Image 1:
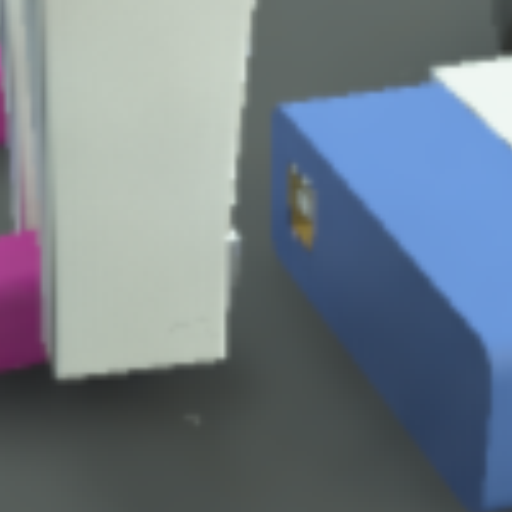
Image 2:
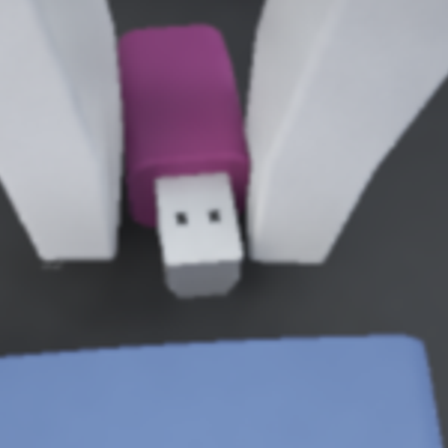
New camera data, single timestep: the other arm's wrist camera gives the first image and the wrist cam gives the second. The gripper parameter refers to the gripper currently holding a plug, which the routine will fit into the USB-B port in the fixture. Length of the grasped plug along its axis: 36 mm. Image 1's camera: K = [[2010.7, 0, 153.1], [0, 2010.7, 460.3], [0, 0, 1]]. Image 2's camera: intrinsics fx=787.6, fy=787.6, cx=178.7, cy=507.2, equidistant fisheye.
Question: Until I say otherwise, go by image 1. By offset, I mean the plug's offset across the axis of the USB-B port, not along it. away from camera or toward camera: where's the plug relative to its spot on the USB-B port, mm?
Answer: toward camera, 7.7 mm

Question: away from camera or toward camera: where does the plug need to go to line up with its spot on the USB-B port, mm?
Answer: away from camera, 7.7 mm

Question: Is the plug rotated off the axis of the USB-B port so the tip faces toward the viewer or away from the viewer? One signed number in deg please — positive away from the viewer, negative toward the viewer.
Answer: 0

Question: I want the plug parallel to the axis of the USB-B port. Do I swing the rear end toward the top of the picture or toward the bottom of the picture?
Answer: Up

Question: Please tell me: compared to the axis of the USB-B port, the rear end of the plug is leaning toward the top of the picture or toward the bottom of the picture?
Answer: Down

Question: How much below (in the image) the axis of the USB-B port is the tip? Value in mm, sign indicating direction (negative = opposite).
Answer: +3.5

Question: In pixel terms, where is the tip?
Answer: [230, 249]

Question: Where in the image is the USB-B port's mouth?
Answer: [301, 209]

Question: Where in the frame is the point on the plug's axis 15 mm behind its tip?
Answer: [115, 276]

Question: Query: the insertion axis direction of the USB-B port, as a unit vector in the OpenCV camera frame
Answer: [0.96, -0.17, 0.22]

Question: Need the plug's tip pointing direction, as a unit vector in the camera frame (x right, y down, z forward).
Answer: [0.95, -0.25, 0.21]

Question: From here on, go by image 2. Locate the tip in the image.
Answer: [203, 279]

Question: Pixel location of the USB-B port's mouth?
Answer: [294, 381]

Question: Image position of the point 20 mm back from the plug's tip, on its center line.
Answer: [183, 145]

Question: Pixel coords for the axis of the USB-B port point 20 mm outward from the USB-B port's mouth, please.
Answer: [271, 220]

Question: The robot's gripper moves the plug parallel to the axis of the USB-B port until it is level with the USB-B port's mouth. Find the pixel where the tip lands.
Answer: [213, 383]

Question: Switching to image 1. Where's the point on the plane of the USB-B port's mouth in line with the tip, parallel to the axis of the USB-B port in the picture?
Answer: [324, 234]
